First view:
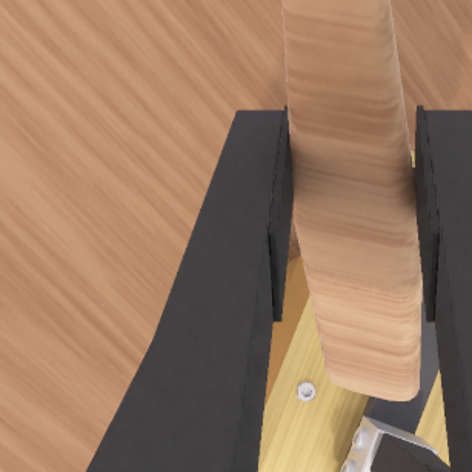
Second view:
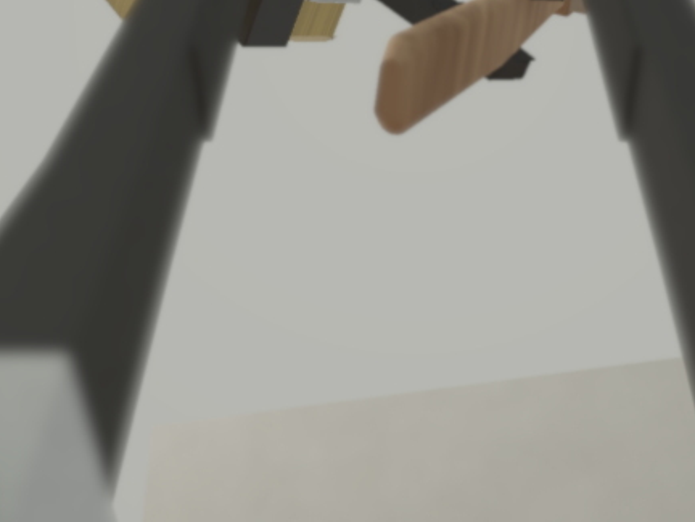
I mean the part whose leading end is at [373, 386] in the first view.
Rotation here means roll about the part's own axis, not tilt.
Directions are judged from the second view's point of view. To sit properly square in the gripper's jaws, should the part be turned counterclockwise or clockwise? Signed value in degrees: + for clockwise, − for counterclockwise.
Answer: 16

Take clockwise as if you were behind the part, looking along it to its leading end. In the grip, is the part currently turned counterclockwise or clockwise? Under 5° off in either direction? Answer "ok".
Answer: Clockwise
